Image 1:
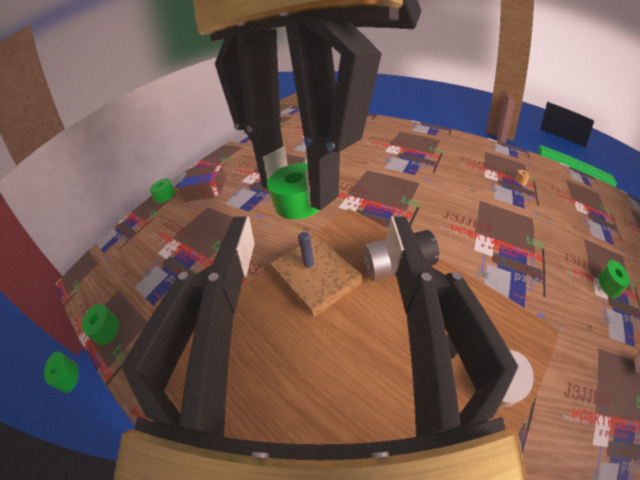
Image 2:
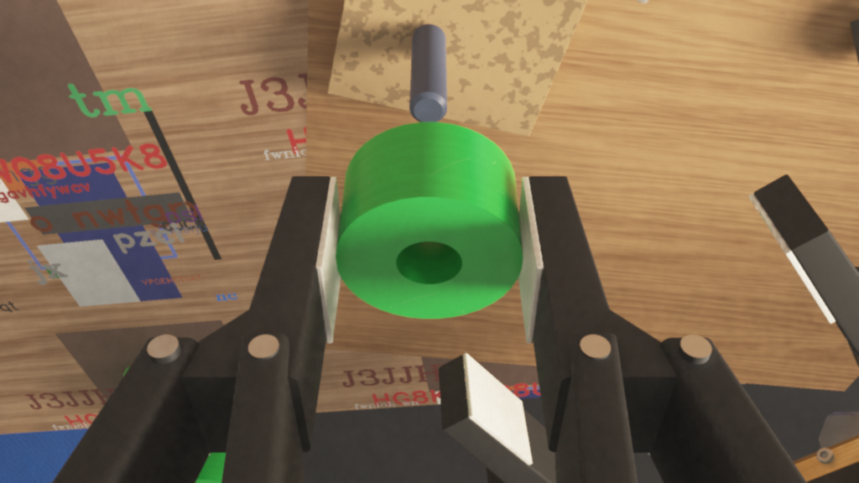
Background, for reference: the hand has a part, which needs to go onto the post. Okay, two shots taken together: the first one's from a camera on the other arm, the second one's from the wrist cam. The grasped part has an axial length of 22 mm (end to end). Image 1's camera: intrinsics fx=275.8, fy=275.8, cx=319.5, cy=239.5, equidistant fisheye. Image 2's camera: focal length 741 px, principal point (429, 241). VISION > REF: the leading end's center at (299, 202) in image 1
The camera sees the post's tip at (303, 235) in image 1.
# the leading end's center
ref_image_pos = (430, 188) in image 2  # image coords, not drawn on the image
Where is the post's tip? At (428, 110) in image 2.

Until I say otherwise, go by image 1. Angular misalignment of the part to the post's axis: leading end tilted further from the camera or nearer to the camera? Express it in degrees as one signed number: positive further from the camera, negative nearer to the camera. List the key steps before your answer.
Leading end at (299, 202)
20 mm back along its center line: (294, 179)
If it were straight, that would be at (295, 178)
The difference has a component of 0.6 px nearer to the camera
At about 0.76 px/mm, that's 0.6 / 0.76 = 0.8 mm
Its tail end leans asin(0.8 / 20) = 2° that way, so its leading end points further from the camera
Final answer: 2
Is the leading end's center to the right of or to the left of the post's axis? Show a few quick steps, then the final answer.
Leading end at (299, 202), post at (303, 235)
Gap along the axis ≈ 31.6 mm
Pushed straight on, it lands at (305, 234)
Its miss has a component of 2.0 px to the right
Scale that way ≈ 1.26 px/mm
Offset = 2.0 / 1.26 = 1.6 mm
Final answer: right
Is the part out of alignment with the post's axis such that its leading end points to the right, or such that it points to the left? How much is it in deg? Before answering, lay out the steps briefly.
Leading end at (299, 202)
20 mm back along its center line: (294, 179)
If it were straight, that would be at (295, 178)
The difference has a component of 1.4 px to the left
At about 1.48 px/mm, that's 1.4 / 1.48 = 0.9 mm
Its tail end leans asin(0.9 / 20) = 3° that way, so its leading end points to the right
Final answer: right, 3°
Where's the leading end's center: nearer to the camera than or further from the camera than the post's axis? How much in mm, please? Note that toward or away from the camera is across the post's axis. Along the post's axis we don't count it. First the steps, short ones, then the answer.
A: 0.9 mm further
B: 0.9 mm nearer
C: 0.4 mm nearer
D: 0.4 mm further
Image 1: leading end at (299, 202), post at (303, 235)
Image 2: leading end at (430, 188), post at (428, 110)
Let g be the gap along the axis, d the offset away from image 1's camera, and s the offset to the right in image 1
s ≈ 1.6 mm
In image 1 it looks 23.7 mm out along the axis: 0.73 g + 0.68 d = 23.7
In image 2 it looks 16.6 mm out along the axis: 0.57 g - 0.55 d - 0.61 s = 16.6
Solving: g = 31.7 mm, d = 0.9 mm
Final answer: A
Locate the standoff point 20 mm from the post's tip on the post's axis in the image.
(299, 215)
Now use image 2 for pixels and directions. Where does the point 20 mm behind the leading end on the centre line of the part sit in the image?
(429, 257)
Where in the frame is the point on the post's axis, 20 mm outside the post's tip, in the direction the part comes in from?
(427, 160)
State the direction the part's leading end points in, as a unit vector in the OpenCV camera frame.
[0.01, -0.74, 0.67]
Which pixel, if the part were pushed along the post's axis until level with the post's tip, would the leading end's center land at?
(430, 105)
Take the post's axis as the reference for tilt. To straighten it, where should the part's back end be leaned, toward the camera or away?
It should be leaned toward the camera.
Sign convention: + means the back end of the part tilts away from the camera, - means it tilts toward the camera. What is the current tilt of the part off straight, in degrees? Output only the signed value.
+3
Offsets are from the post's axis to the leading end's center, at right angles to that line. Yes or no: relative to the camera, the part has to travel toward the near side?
No
